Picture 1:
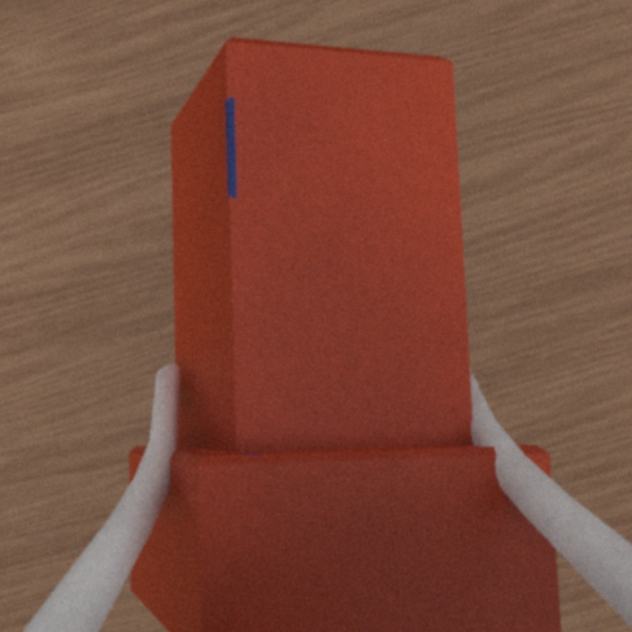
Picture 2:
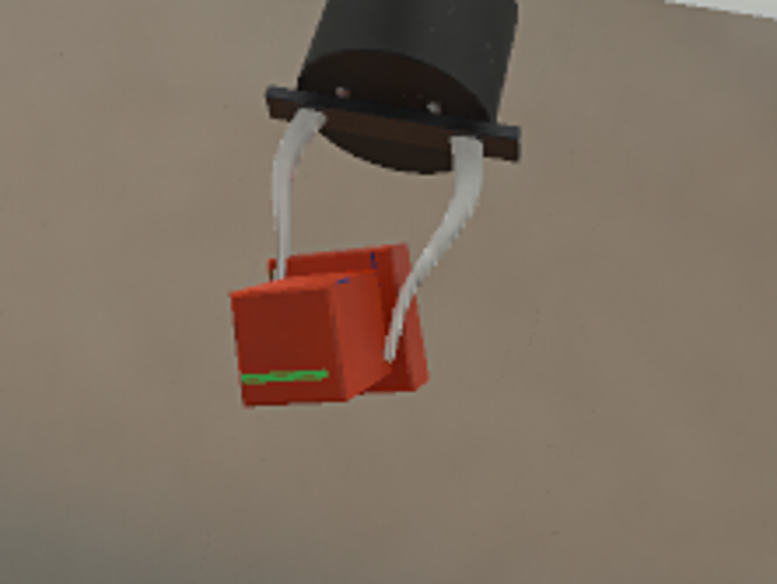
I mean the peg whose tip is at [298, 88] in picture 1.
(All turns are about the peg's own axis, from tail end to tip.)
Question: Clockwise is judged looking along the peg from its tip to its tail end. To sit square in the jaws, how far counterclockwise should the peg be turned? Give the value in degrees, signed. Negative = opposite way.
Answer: -18
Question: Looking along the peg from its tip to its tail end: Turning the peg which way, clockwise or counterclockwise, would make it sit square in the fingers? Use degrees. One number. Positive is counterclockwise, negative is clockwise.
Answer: -18
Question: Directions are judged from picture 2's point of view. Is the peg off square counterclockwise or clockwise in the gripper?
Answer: counterclockwise
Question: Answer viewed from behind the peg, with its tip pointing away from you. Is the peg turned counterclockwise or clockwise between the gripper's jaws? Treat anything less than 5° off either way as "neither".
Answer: clockwise
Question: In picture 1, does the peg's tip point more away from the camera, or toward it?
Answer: away
